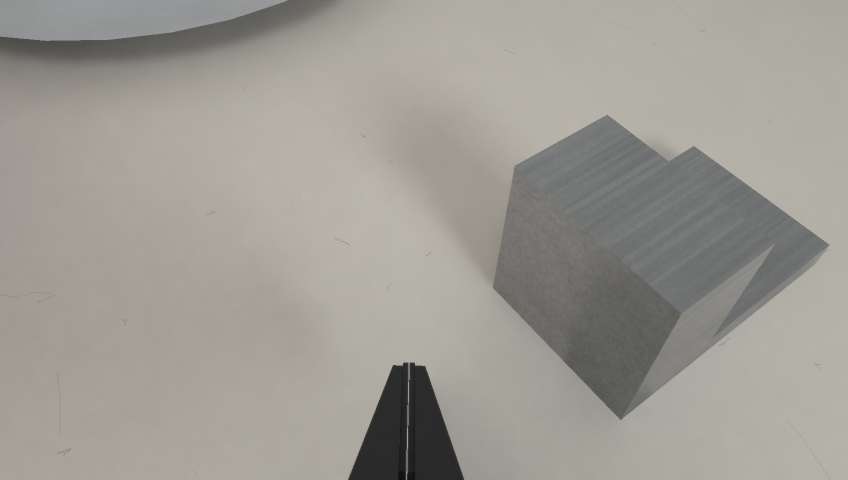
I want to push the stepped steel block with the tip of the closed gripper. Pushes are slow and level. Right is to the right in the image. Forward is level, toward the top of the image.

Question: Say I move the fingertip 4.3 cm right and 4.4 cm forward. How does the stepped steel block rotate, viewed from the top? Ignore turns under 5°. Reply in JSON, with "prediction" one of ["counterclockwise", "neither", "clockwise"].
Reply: {"prediction": "clockwise"}

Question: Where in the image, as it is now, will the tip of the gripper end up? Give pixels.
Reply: (582, 236)
